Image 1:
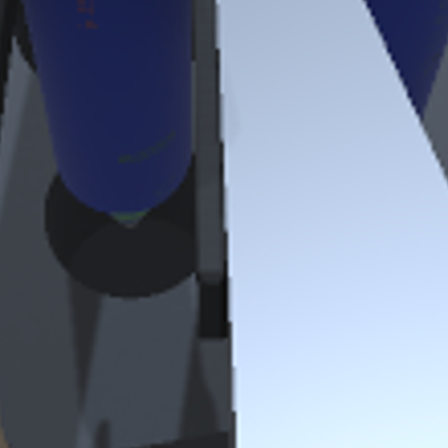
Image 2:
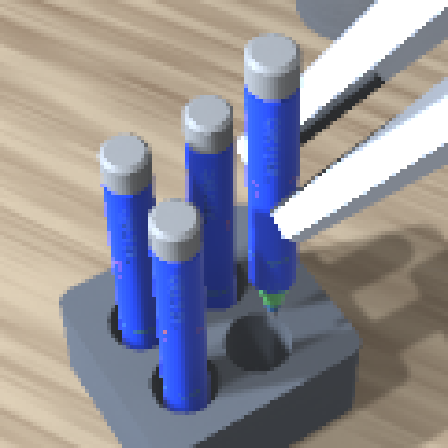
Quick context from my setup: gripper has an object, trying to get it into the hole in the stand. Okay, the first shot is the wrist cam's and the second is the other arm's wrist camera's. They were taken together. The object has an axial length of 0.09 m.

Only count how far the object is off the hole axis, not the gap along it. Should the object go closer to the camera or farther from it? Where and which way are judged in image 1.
Farther

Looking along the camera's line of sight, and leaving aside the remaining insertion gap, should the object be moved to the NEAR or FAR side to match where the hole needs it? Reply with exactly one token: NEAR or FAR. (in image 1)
FAR

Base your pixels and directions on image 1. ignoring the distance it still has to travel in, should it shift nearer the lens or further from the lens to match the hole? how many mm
further from the lens, 3.6 mm
